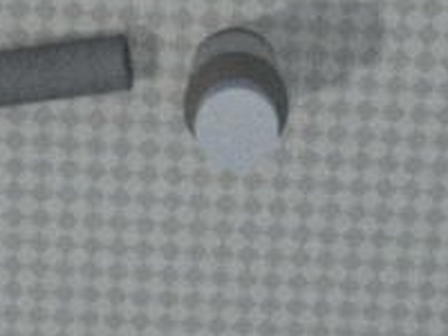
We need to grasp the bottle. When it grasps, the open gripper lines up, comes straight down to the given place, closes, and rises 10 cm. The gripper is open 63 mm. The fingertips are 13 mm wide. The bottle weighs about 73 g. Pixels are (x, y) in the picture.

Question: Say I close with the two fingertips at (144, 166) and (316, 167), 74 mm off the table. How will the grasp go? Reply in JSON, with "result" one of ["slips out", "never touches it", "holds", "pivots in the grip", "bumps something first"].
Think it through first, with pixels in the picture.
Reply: Way in: clear.
The fingers overlap it by 5 mm from their tips.
They meet a corner or a slope.
That's too steep for friction to hold.
Answer: {"result": "slips out"}
